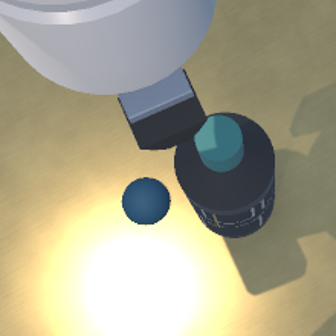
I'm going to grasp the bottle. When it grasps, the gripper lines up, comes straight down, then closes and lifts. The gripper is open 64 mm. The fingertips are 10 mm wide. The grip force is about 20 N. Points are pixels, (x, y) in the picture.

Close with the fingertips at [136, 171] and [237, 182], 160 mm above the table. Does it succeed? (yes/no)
no
